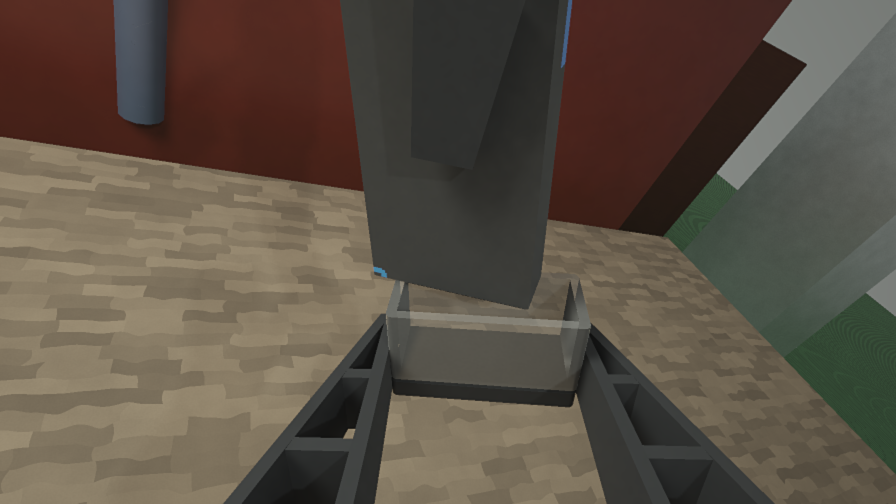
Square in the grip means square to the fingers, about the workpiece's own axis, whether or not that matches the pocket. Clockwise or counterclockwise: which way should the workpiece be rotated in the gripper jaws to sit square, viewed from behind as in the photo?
Counterclockwise

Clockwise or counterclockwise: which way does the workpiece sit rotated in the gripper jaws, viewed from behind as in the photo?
Clockwise

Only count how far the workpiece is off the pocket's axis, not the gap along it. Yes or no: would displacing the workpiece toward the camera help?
Yes

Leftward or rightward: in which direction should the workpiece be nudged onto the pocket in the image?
Rightward

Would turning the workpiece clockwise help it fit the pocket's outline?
No.

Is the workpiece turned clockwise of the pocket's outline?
Yes.
